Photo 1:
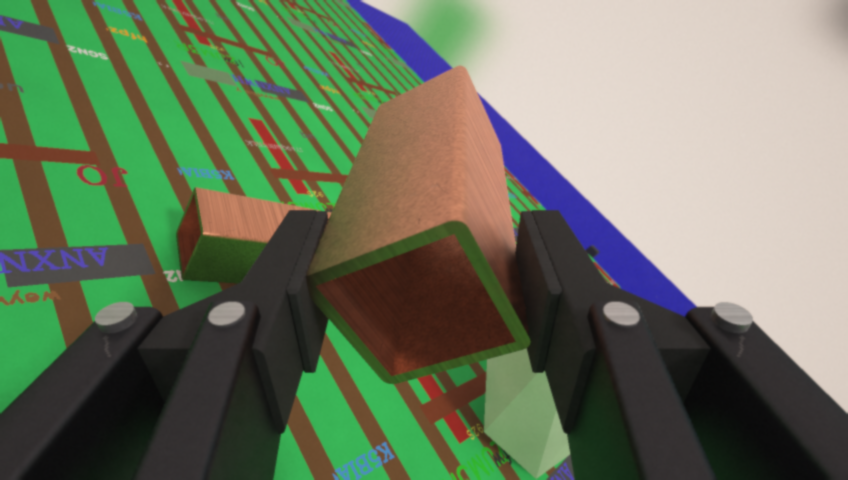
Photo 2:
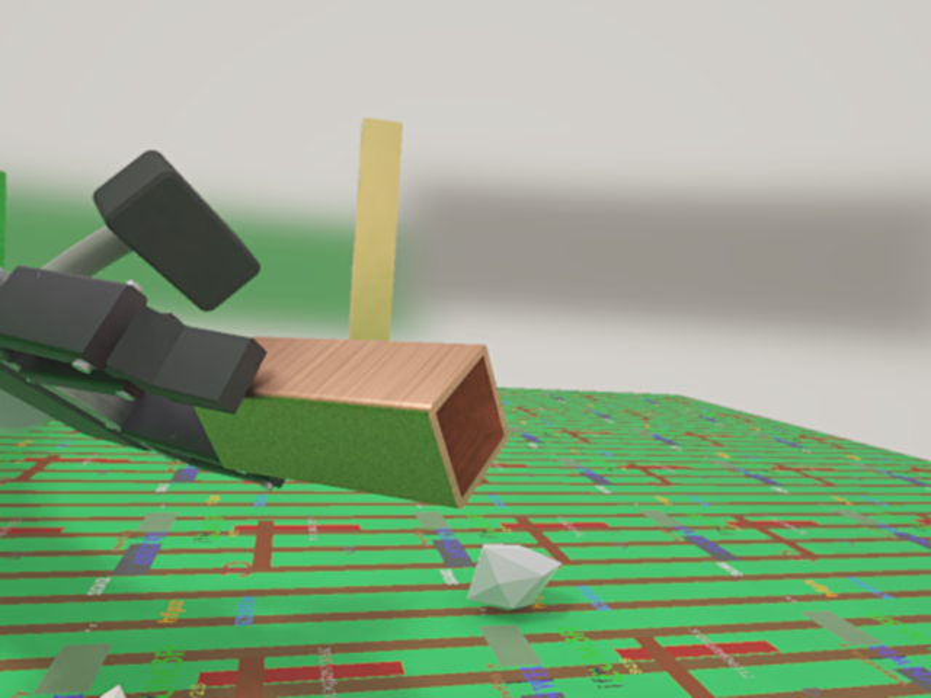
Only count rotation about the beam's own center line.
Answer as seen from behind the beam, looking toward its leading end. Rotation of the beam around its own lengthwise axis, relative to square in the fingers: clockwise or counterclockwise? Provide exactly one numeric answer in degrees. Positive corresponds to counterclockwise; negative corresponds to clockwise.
27.5

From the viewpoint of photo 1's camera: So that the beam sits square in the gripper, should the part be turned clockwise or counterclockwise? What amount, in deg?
27.5° clockwise
